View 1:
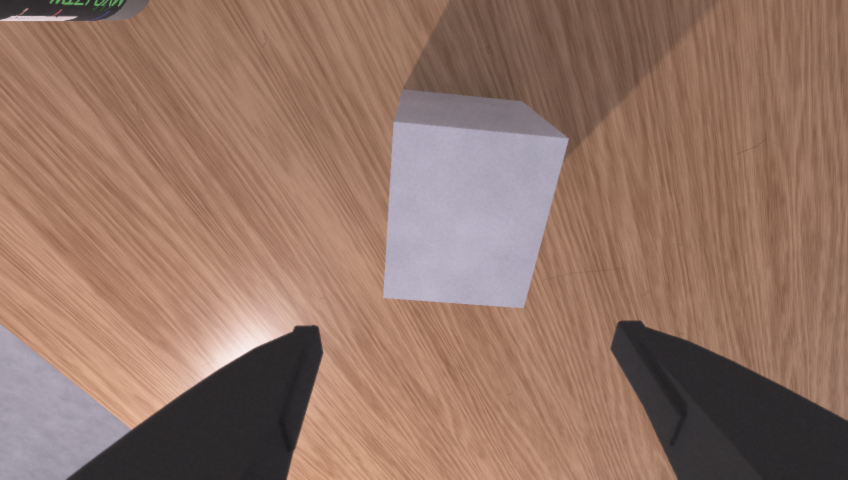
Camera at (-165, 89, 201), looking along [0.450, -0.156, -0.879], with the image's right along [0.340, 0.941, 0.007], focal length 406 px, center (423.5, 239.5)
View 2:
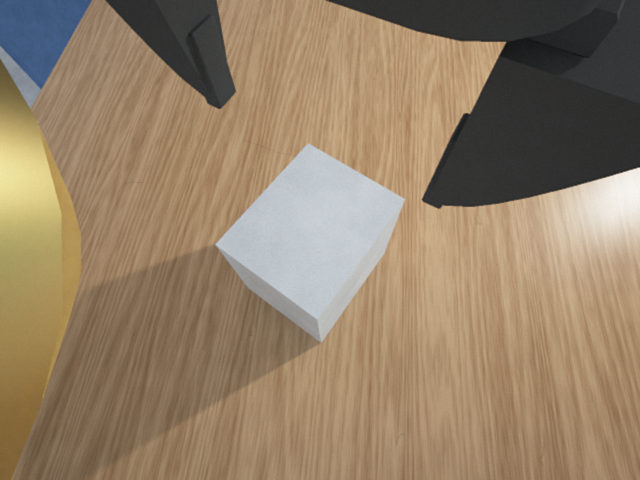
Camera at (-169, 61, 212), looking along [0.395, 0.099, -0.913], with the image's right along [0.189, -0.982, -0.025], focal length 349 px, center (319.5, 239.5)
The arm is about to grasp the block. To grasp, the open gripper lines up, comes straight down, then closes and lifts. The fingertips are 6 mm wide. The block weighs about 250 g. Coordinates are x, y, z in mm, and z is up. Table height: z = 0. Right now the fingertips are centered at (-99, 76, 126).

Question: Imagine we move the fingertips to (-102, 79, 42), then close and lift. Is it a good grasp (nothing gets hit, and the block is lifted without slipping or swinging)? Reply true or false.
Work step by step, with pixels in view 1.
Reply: Open fingertips: (368, 191) and (535, 188)
Their height above the table: 42 mm
Way in: clear.
The fingers overlap it by 28 mm from their tips.
Width at the pads: 57 mm
Once gripped, the pads press on it about 5° from head-on.
Weight: about 250 g
Center of mass: (458, 191), 4 mm horizontally from the middle of where it's gripped
The pads can hold that.
Answer: true

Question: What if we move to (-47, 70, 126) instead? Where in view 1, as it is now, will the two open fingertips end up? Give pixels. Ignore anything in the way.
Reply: (380, 467) and (614, 463)

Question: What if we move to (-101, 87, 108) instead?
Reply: (367, 276) and (622, 272)

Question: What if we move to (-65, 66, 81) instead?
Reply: (364, 326) and (548, 323)

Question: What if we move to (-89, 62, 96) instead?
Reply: (317, 305) and (533, 302)

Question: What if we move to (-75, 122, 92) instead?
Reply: (504, 279) and (720, 276)

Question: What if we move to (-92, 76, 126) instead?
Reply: (334, 359) and (616, 355)

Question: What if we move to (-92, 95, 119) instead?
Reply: (404, 321) and (677, 317)

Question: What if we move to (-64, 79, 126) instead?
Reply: (387, 425) and (640, 421)
